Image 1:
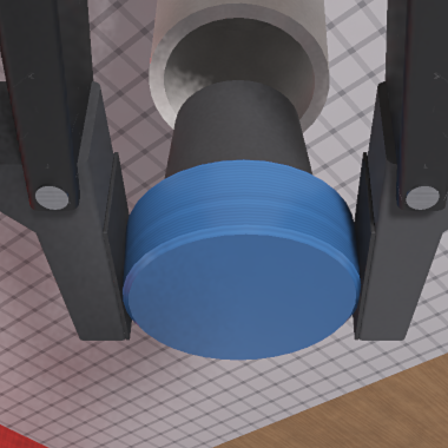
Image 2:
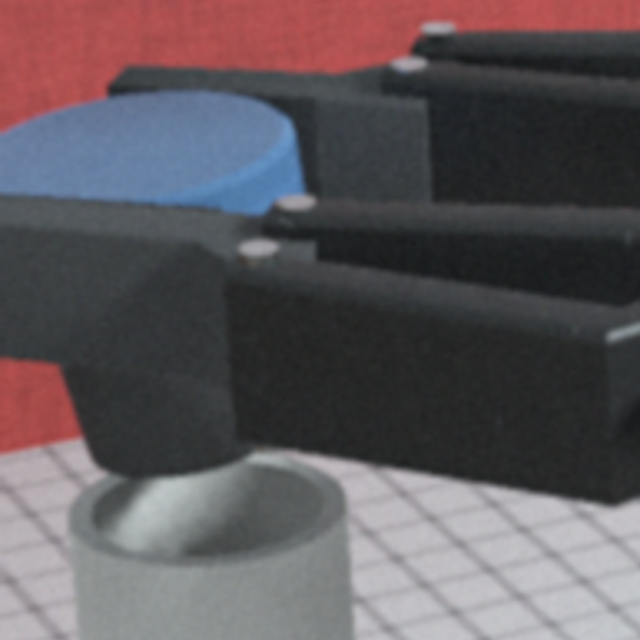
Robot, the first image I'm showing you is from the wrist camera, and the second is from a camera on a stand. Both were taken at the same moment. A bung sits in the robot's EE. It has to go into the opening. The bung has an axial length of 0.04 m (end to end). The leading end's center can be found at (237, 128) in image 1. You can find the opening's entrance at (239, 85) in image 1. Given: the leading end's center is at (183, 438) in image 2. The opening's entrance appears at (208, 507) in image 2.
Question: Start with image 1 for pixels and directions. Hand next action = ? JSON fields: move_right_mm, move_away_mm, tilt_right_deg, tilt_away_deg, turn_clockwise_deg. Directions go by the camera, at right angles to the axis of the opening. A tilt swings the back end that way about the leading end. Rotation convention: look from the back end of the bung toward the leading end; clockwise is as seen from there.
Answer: {"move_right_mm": 0.2, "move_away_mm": -2.7, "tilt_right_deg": -2, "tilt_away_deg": -5, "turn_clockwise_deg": 0}

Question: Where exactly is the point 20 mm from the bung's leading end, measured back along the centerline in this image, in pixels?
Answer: (239, 209)

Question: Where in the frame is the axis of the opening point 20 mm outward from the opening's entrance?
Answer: (237, 155)

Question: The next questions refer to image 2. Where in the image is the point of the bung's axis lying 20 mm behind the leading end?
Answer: (156, 296)

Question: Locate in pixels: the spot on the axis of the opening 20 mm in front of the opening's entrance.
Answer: (197, 365)

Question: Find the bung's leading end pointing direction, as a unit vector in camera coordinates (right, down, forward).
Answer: [0.05, 0.89, 0.45]

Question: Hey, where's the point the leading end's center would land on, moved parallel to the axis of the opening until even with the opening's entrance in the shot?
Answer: (188, 505)

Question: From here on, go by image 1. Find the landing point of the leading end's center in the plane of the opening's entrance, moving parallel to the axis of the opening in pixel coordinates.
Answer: (238, 96)
